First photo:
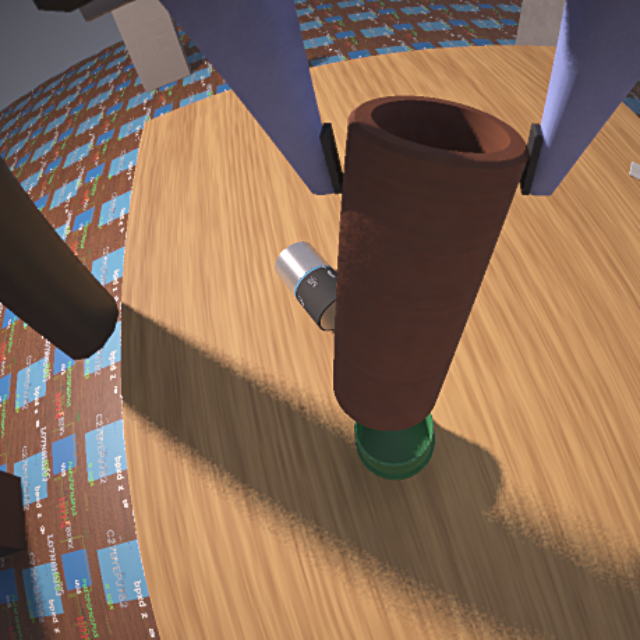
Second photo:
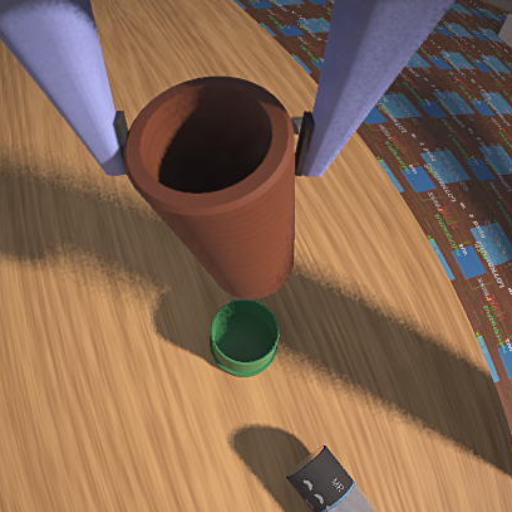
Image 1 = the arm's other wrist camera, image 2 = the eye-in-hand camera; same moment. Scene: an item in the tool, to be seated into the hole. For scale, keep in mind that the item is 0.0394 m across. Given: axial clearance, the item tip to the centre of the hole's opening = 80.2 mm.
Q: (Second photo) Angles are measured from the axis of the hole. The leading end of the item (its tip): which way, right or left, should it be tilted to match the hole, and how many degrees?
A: Left, 7°

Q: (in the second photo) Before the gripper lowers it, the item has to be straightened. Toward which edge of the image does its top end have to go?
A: Right

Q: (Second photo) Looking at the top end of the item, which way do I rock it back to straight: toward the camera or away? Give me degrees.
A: Away from the camera, 13°

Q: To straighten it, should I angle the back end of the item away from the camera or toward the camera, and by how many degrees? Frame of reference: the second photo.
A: Away from the camera, 13 degrees

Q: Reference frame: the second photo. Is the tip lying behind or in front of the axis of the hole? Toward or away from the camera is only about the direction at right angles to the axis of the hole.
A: Behind

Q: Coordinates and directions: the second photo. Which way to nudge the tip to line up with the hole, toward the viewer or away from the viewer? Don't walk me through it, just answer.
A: Toward

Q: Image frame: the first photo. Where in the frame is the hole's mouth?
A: (393, 426)

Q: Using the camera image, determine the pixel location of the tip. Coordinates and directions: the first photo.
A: (386, 384)

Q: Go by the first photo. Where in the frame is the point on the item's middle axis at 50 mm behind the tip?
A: (406, 284)

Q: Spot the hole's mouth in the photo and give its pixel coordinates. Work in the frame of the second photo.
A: (245, 330)

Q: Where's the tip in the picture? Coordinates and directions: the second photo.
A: (250, 257)

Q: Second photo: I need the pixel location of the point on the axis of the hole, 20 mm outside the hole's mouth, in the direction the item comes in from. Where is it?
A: (246, 320)

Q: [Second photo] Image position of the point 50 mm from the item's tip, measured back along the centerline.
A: (235, 215)

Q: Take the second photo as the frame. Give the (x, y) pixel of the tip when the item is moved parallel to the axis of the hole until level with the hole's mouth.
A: (245, 317)

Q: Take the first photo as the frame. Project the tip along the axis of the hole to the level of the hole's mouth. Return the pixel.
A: (393, 442)
